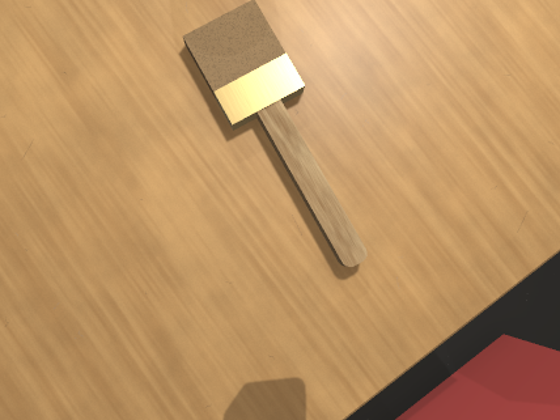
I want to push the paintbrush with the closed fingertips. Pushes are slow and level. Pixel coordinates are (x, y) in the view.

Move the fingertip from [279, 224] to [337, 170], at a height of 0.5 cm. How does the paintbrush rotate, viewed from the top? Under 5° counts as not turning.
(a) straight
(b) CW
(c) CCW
c
